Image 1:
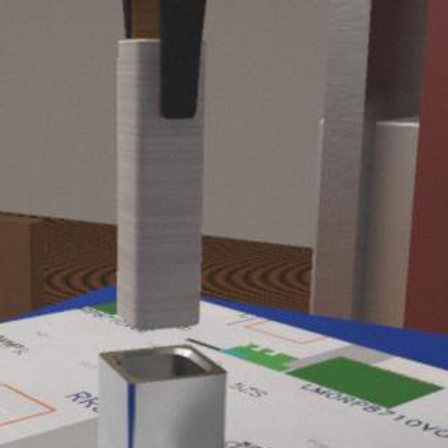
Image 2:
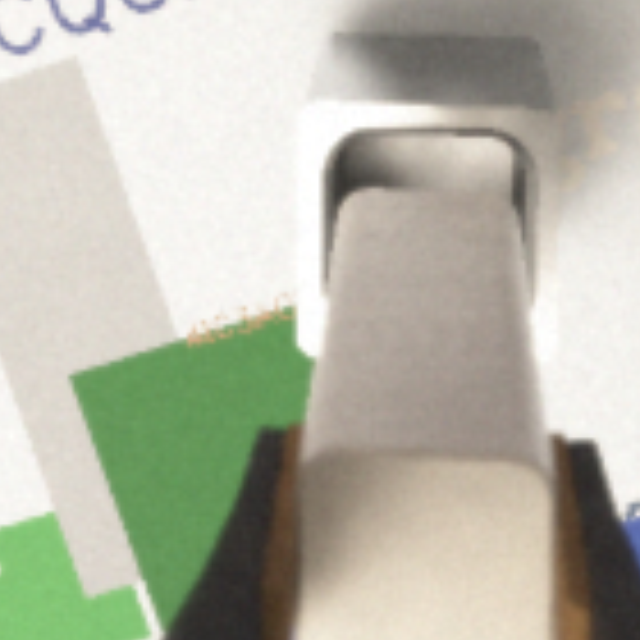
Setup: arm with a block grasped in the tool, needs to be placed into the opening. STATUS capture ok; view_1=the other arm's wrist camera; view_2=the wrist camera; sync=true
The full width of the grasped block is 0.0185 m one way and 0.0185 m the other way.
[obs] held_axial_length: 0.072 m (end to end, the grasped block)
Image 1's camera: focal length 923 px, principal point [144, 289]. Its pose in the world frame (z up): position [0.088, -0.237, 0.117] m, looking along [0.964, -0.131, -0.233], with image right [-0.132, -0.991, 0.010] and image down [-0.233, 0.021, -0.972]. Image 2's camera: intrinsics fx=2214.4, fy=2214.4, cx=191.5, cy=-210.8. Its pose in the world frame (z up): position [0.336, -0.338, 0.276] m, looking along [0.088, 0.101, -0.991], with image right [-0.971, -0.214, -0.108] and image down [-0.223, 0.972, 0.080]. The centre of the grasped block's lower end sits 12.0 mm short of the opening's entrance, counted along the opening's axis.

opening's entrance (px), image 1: [161, 362]
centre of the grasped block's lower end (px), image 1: [157, 320]
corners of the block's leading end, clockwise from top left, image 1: [116, 314], [176, 309], [201, 325], [138, 331]
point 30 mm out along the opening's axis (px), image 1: [162, 253]
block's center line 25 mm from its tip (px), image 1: [159, 226]
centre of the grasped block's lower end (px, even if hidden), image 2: [427, 276]
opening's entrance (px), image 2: [428, 233]
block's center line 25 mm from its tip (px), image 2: [427, 358]
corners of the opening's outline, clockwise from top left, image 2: [331, 135], [527, 140], [524, 331], [330, 324]
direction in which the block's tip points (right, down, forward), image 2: [0.11, -0.08, 0.99]
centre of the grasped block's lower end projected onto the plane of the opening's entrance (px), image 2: [428, 243]
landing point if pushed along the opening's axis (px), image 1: [157, 363]
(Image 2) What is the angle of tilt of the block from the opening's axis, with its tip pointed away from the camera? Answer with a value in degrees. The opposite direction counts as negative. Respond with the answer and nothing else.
0.0
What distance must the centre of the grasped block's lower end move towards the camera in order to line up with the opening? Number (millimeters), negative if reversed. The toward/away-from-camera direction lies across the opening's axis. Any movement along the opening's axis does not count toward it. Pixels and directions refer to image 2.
1.1
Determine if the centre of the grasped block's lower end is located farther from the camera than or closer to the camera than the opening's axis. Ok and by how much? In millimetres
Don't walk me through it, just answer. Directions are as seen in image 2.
1.1 mm farther
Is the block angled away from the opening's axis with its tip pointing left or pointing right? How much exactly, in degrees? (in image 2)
0.0°
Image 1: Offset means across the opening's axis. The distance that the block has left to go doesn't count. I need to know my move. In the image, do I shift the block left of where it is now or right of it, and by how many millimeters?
Right of it, 1.1 mm
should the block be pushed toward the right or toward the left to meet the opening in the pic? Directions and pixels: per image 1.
toward the right
